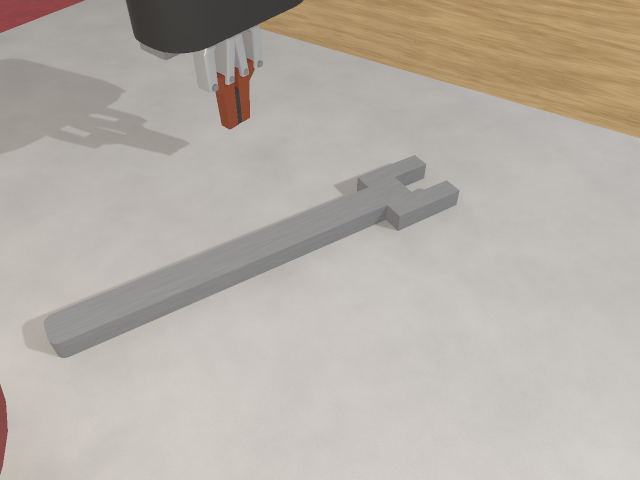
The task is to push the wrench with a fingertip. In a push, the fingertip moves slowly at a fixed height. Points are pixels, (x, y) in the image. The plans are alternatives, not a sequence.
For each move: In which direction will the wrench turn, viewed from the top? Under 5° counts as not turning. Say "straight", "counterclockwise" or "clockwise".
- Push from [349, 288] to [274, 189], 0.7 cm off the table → counterclockwise
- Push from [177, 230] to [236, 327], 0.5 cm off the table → counterclockwise
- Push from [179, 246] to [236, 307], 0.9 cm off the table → counterclockwise
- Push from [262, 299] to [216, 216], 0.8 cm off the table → clockwise
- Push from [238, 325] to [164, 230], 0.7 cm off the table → clockwise
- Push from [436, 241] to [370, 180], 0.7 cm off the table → counterclockwise
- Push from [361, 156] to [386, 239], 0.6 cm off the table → clockwise
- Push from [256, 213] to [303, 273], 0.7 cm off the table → counterclockwise
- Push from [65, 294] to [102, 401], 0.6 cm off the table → counterclockwise
